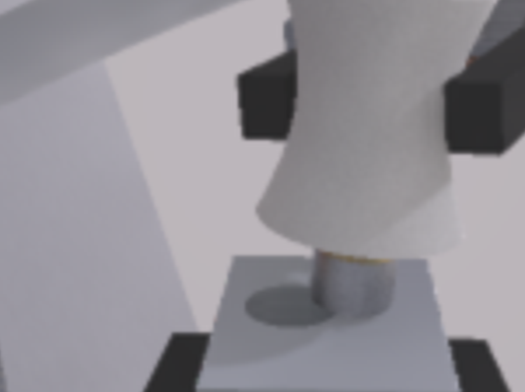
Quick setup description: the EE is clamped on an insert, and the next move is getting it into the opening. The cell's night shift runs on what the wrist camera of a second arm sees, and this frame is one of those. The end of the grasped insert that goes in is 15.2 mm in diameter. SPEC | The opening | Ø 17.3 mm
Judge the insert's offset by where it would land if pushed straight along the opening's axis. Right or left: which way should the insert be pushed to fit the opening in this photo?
It should be pushed to the left.
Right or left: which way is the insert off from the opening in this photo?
It's off to the right.
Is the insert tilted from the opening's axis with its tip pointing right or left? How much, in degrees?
Left, 5°
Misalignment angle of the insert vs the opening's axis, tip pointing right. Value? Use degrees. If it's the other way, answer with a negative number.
-5
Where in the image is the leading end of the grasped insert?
(350, 298)
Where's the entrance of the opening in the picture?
(291, 305)
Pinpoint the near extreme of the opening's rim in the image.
(290, 327)
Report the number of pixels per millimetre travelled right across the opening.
5.5
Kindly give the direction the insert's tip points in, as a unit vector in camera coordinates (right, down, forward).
[-0.11, 0.97, 0.21]
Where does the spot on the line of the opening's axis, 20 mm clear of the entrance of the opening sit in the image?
(292, 200)
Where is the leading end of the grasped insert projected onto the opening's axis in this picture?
(292, 295)
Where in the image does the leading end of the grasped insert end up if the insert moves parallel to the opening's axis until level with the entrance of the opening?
(350, 308)
